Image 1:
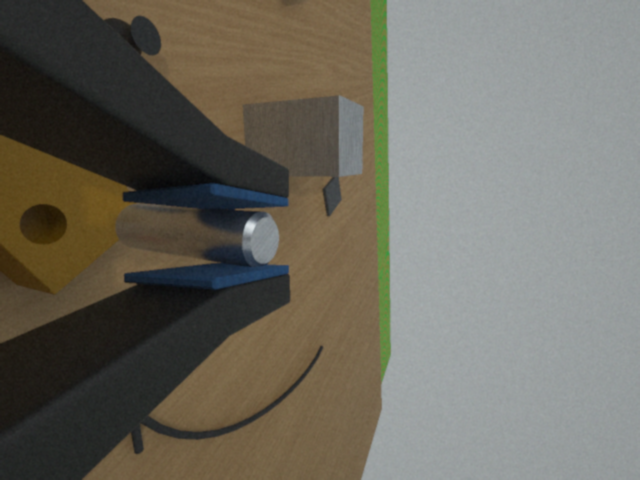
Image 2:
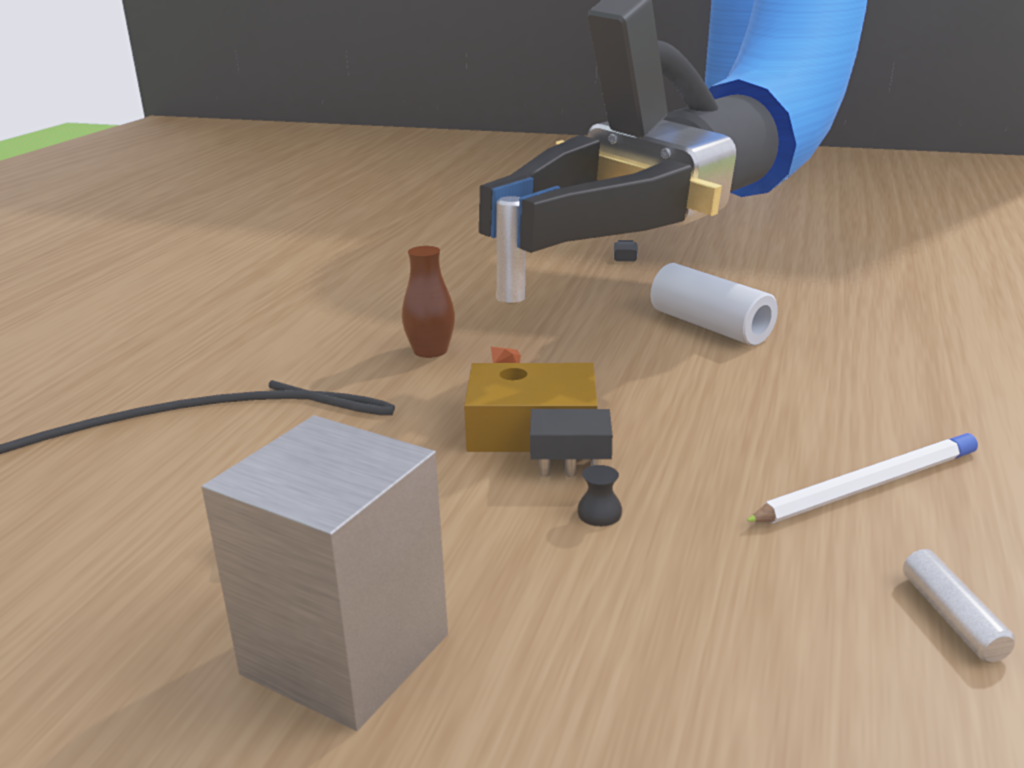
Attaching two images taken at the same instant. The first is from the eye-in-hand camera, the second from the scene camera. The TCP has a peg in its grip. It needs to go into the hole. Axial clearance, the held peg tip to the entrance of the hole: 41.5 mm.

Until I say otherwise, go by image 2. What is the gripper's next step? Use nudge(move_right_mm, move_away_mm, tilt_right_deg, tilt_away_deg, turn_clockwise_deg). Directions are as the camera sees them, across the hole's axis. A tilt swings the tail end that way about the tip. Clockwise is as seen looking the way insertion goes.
nudge(0.5, 4.0, -2, -2, 0)
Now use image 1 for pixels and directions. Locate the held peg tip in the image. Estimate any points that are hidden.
(135, 226)
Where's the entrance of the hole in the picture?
(44, 224)
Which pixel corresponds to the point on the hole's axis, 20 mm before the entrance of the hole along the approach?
(80, 228)
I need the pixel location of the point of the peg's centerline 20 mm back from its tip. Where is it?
(180, 231)
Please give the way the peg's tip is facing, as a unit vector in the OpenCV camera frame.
[-0.89, -0.09, 0.45]
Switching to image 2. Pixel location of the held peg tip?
(510, 300)
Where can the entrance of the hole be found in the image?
(513, 374)
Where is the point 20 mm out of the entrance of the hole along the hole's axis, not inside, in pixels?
(512, 337)
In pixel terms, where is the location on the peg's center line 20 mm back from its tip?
(511, 260)
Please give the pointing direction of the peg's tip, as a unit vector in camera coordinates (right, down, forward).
[-0.01, 0.91, 0.41]
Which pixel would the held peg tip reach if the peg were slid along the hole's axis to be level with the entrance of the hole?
(512, 377)
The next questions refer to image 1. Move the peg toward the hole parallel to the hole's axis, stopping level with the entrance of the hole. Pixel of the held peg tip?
(55, 218)
